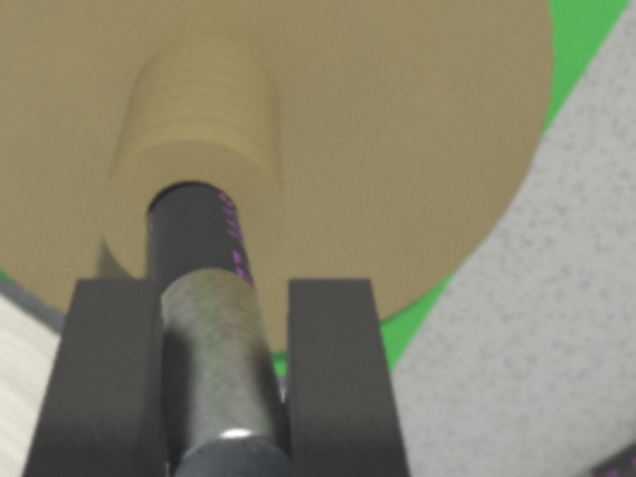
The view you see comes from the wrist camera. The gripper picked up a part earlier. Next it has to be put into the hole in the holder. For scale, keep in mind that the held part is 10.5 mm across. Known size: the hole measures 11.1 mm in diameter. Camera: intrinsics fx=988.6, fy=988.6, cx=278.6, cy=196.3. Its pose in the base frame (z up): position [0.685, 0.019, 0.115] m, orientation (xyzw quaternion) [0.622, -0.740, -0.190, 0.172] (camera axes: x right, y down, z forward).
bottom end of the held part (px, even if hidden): (193, 223)
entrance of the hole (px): (192, 221)
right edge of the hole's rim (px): (238, 226)
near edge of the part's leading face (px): (197, 185)
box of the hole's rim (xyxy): [145, 180, 239, 260]
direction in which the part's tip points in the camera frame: [-0.15, -0.45, 0.88]

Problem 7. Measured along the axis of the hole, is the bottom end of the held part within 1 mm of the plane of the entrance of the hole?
yes
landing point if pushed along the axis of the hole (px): (194, 220)
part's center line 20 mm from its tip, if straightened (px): (182, 326)

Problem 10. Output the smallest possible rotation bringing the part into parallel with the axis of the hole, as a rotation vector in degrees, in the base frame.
[-8, -1, 0]

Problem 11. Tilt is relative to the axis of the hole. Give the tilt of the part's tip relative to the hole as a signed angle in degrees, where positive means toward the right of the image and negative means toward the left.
-7°

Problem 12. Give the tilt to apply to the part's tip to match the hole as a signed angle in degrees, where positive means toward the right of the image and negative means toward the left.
+7°

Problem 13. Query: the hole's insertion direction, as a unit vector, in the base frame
[0.00, 0.00, -1.00]

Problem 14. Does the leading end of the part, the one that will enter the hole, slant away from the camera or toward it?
away

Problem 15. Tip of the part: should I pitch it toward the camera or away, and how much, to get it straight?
Toward, 4°
